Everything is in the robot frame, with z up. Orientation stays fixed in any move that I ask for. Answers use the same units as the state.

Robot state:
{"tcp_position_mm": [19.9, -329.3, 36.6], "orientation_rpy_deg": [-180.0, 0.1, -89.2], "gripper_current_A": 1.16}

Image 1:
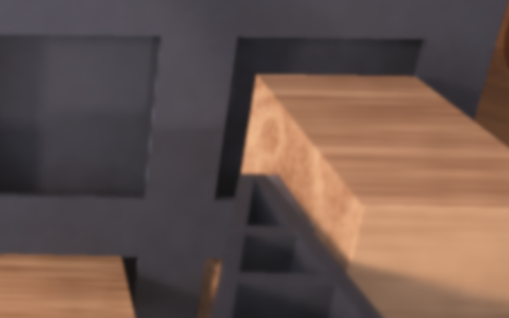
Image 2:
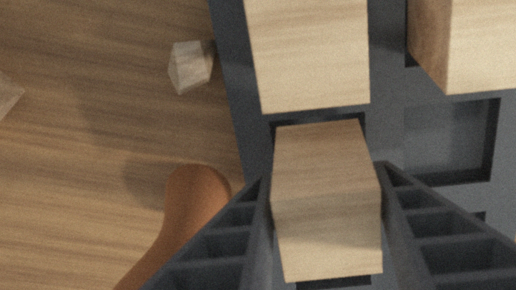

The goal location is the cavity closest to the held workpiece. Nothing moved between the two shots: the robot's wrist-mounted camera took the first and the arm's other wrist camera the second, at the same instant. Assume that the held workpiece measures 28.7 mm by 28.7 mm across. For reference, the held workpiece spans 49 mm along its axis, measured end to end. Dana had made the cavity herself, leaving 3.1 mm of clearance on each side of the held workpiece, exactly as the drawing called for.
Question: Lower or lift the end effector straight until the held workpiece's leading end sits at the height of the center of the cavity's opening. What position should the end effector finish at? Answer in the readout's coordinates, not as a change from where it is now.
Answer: [19.9, -329.3, 32.1]

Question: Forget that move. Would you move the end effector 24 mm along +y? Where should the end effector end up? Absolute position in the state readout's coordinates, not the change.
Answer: [19.9, -305.3, 36.6]

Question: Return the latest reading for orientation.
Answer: [-180.0, 0.1, -89.2]
